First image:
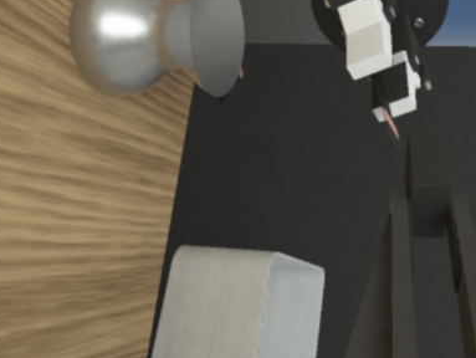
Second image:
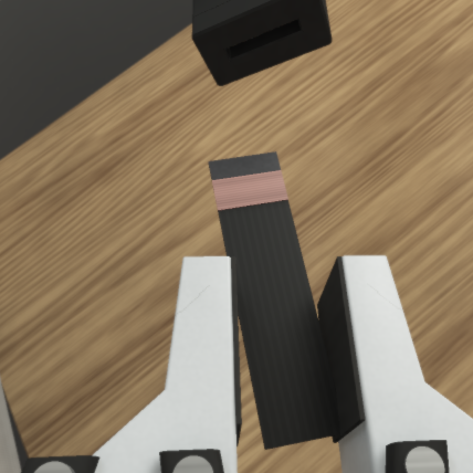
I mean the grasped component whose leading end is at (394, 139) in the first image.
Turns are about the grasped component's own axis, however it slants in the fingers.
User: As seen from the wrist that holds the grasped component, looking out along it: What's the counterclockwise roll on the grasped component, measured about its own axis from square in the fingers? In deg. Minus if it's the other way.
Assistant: +2
